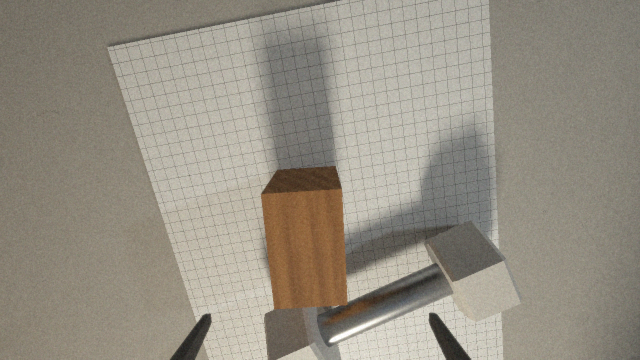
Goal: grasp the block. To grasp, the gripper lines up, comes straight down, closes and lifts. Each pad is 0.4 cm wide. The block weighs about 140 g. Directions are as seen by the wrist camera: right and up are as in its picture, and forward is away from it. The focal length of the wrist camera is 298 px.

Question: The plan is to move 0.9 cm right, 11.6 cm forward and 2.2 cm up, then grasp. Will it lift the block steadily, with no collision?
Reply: No

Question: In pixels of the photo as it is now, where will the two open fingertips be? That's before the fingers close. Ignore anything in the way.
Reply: (281, 214) and (383, 213)

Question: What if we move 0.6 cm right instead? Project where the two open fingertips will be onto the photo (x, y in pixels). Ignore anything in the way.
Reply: (227, 317) and (445, 316)

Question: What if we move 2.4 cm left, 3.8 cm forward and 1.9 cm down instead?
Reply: (189, 319) and (347, 319)

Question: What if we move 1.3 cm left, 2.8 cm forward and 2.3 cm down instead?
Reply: (205, 340) and (375, 340)

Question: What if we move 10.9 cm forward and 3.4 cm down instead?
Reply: (267, 294) and (372, 293)
